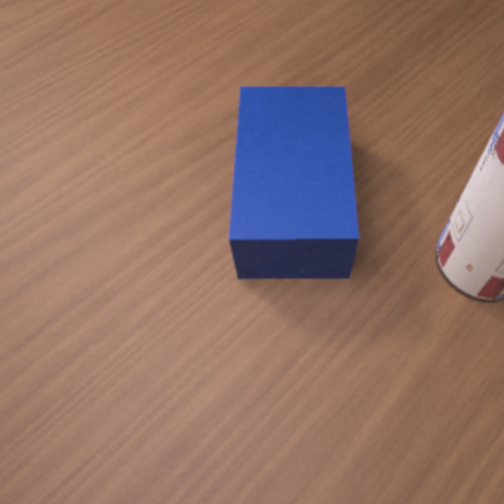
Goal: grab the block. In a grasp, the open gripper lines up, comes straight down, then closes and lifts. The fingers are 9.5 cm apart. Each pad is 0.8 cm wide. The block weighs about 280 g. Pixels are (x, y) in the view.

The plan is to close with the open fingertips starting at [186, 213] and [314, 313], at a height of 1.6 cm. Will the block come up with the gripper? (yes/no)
no
